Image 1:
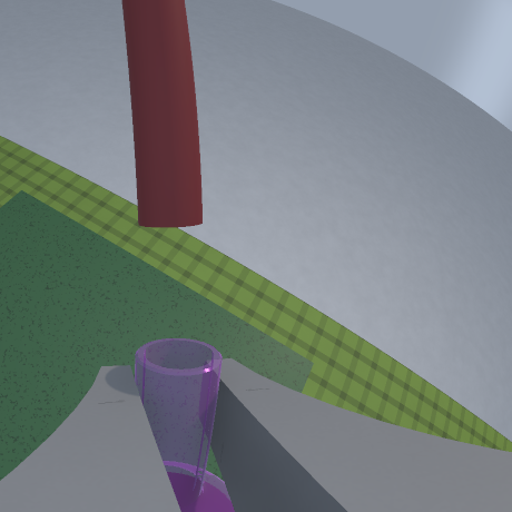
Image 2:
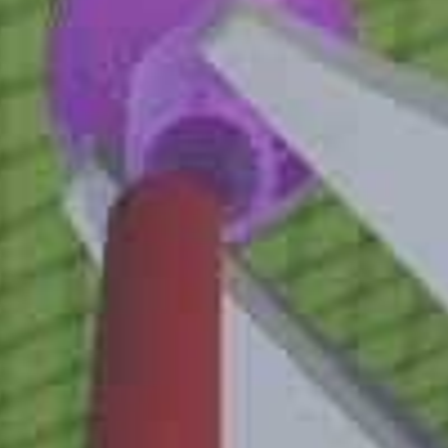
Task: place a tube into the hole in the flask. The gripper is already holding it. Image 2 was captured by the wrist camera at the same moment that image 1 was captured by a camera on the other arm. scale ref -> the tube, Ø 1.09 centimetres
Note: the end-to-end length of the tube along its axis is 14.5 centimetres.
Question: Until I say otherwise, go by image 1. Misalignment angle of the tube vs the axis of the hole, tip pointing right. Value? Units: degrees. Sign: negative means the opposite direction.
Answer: 2.0
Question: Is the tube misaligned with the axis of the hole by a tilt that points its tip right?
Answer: yes
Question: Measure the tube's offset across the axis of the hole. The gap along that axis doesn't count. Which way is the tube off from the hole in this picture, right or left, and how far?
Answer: Left, 2 mm
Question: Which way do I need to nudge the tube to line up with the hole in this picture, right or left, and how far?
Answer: Right, 2 mm
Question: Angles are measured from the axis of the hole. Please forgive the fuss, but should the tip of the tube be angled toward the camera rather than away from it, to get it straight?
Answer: Yes
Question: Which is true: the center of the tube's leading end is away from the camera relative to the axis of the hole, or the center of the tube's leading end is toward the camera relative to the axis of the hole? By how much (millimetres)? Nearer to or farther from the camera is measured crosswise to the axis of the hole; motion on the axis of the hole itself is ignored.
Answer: away, 3 mm
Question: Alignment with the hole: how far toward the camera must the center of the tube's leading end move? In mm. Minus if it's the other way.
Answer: 3
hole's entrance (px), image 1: [178, 353]
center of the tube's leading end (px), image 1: [170, 223]
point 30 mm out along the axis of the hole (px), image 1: [183, 175]
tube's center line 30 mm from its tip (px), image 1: [158, 48]
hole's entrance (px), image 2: [200, 177]
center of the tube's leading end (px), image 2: [164, 229]
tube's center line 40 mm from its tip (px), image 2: [154, 403]
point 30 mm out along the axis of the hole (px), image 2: [202, 273]
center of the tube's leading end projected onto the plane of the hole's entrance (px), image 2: [165, 161]
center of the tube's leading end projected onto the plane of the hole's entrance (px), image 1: [167, 345]
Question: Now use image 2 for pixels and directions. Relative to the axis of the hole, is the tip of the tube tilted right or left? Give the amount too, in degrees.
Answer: right, 0.8°
